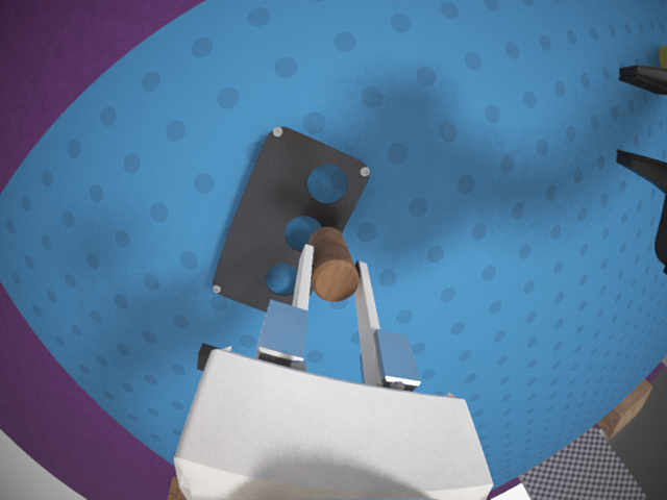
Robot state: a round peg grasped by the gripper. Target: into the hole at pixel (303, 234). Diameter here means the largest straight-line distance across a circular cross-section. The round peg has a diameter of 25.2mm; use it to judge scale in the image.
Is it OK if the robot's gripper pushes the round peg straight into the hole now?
No. Shift the round peg 0.0152 m to the left and 0.0036 m toward the viewer. Then slide it straight in.
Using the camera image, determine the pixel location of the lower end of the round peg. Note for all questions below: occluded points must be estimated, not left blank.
(326, 243)
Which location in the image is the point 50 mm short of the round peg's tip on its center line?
(334, 275)
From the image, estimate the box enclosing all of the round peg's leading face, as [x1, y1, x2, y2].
[311, 228, 341, 257]
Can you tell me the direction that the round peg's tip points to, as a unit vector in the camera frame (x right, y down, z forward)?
[-0.10, -0.37, 0.92]
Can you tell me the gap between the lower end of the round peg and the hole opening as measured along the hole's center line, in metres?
0.0147 m
